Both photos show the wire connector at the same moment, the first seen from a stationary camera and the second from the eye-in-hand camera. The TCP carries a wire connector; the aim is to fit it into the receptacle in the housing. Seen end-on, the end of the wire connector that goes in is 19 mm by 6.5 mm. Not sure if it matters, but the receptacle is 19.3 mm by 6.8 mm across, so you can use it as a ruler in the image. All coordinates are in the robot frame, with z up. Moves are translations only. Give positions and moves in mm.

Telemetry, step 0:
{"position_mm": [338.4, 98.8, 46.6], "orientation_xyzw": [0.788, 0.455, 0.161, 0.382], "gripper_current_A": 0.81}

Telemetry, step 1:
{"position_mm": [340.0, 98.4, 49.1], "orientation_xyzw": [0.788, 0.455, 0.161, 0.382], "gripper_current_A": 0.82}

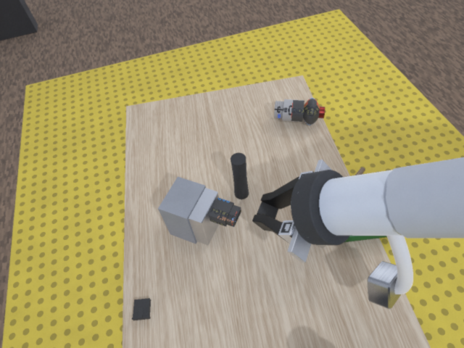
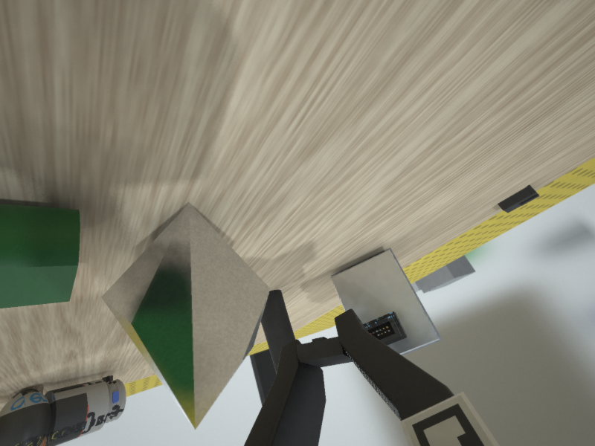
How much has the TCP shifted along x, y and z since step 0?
[1.6, -0.4, 2.5]
